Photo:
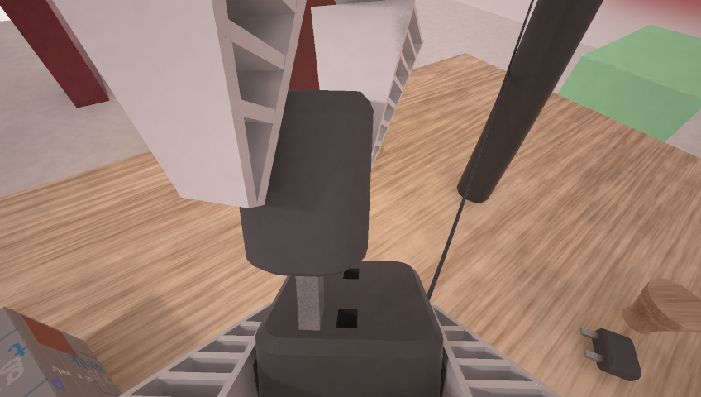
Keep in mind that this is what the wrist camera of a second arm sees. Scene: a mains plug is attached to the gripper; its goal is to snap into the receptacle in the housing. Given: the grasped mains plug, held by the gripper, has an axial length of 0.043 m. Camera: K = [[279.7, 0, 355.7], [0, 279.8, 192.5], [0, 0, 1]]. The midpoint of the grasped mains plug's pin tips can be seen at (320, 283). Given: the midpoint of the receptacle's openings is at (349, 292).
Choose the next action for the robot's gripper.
Tilt the mains plug's back end 9.7° further from the camera, pivoting on its tip. Move the mains plug 7.4 mm to the right and 7.5 mm further from the camera. Then push it straight in.

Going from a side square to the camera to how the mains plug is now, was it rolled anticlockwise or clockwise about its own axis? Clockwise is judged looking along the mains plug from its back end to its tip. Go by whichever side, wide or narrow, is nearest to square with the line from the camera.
Clockwise

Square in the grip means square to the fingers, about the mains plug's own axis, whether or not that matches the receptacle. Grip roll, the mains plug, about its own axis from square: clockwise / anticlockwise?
Anticlockwise

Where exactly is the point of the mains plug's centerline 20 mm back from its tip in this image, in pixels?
(318, 206)

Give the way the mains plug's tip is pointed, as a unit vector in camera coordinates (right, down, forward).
[-0.02, 0.94, 0.35]

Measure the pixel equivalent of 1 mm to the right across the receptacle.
3.7

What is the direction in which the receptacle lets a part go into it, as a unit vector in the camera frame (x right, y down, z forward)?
[-0.01, 0.98, 0.19]

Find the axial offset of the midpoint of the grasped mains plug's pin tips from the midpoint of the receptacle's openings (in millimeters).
7.0

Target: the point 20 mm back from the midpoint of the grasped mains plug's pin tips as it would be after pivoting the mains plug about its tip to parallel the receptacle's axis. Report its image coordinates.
(318, 202)

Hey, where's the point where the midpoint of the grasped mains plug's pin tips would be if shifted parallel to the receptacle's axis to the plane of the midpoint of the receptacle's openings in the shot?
(320, 310)

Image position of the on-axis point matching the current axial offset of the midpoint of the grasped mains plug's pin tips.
(349, 268)
